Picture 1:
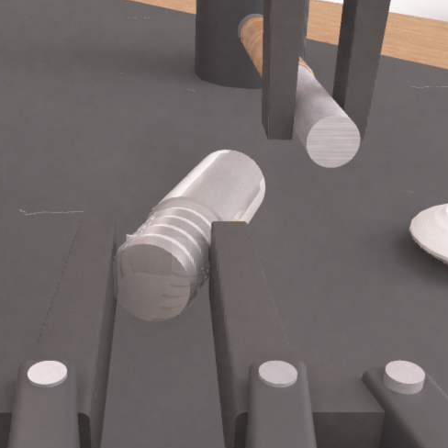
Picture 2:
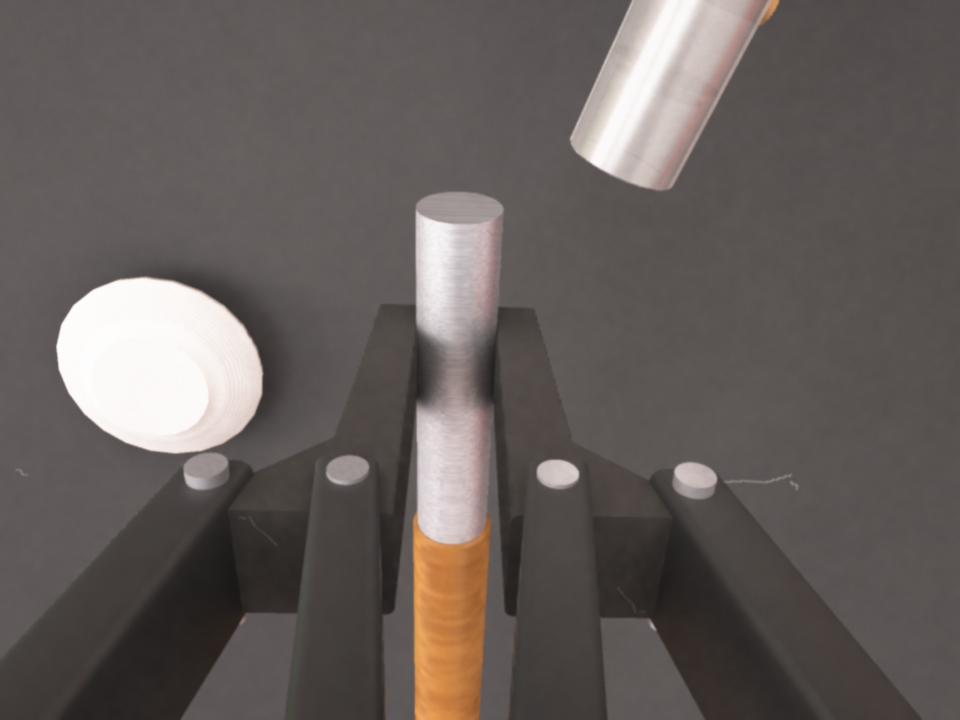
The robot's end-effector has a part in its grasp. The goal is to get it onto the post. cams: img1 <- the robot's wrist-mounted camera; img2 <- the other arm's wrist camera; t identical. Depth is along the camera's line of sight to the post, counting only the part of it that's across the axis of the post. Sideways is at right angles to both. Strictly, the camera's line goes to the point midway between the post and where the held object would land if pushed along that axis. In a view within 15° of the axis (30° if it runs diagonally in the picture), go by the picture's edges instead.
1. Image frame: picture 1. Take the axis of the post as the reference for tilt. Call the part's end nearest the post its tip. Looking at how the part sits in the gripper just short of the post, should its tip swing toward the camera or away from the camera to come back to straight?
Its tip should swing 10.2° toward the camera.
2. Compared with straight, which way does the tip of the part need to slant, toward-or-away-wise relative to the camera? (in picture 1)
Toward the camera
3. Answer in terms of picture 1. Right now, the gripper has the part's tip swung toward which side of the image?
Right
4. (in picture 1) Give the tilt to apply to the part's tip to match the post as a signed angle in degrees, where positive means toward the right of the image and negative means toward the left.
-15.7°
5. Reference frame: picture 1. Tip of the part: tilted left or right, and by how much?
Right by 15.7°
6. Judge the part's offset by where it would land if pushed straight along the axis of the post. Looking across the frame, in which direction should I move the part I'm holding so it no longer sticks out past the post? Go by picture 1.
To the right.
